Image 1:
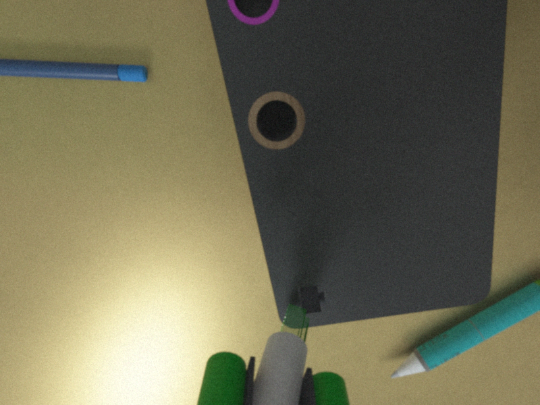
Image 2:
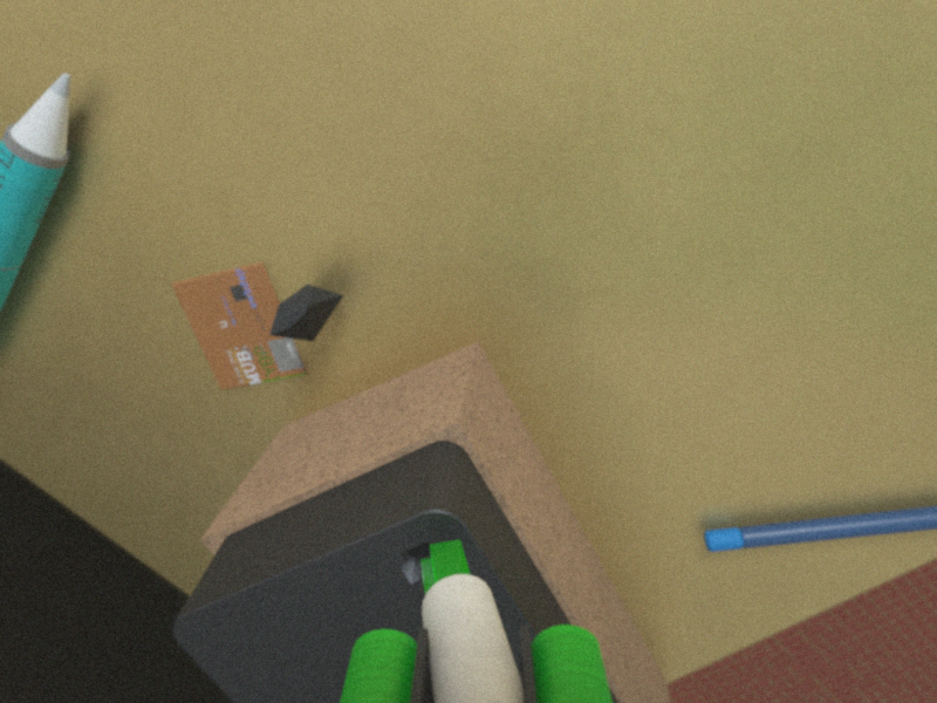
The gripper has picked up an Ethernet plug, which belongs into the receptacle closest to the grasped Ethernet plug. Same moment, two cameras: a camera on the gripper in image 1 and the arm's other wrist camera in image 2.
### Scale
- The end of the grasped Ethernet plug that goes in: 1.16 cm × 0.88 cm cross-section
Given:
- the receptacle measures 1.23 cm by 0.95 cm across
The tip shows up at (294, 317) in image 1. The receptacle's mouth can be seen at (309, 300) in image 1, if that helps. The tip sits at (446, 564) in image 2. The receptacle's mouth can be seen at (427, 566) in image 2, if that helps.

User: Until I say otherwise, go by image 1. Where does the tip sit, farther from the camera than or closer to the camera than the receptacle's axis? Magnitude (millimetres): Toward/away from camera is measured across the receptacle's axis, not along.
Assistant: 2.9 mm farther

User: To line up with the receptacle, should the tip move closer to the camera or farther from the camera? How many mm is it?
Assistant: 2.9 mm closer

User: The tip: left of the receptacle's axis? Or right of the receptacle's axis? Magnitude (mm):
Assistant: 6.5 mm left

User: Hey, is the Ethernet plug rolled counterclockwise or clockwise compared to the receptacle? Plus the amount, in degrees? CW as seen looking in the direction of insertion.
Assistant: 25 deg clockwise

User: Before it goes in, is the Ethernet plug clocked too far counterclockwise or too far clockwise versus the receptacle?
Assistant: clockwise

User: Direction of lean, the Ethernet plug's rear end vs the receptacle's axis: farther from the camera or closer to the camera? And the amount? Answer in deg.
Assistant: 2 deg farther

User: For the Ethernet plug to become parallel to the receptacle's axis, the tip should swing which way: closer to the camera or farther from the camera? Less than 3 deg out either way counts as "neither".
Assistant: neither

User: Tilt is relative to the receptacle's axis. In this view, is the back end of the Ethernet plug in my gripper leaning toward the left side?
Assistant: Yes

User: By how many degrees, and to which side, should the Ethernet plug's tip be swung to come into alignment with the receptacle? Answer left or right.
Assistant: 13 degrees, left
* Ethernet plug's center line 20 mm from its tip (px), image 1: (282, 361)
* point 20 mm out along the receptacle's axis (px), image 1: (315, 339)
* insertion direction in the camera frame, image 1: [0.02, -0.38, 0.93]
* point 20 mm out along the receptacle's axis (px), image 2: (418, 638)
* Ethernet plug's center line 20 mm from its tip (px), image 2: (462, 629)
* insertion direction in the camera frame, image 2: [0.02, -0.38, 0.93]
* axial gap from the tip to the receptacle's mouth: 5.2 mm
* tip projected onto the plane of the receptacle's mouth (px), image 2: (447, 548)
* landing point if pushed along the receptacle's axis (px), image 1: (293, 307)
